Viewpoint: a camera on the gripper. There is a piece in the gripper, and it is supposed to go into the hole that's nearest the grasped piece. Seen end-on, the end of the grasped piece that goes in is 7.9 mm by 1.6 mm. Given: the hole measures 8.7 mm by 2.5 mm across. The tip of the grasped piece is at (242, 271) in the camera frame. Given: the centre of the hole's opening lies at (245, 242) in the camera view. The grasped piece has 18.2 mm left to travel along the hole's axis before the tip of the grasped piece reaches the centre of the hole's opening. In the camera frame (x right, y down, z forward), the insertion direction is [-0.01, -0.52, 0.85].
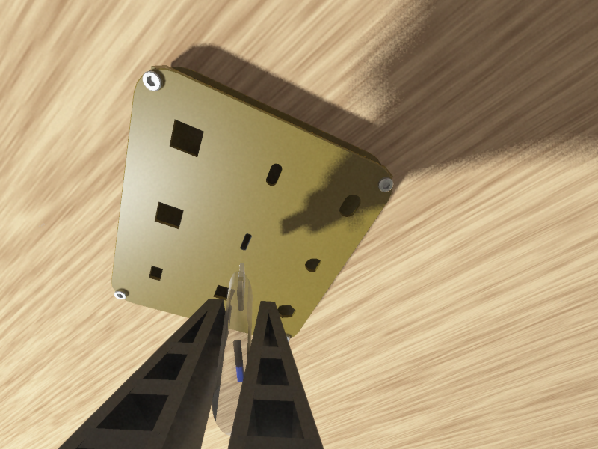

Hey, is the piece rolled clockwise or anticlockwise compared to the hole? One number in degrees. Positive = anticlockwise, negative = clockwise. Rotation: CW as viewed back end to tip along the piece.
22

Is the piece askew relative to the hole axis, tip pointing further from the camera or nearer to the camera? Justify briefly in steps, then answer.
If it were straight, the piece would be seen about 42° from end-on
It's seen about 37° from end-on
Its back end leans 42 - 37 = 5° nearer to the camera, so its tip points further from the camera
=> further

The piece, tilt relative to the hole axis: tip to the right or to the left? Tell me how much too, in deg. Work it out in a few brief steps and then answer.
Tip at (242, 271)
30 mm back along its center line: (237, 336)
If it were straight, that would be at (225, 342)
The difference has a component of 10.1 px to the right
At about 3.63 px/mm, that's 10.1 / 3.63 = 2.8 mm
Its back end leans asin(2.8 / 30) = 5° that way, so its tip points to the left
=> 5° left

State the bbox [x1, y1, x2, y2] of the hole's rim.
[240, 233, 251, 250]

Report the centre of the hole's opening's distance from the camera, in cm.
12.0 cm

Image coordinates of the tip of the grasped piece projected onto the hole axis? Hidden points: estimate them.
(238, 270)

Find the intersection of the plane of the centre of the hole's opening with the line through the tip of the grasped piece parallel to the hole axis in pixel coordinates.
(249, 242)
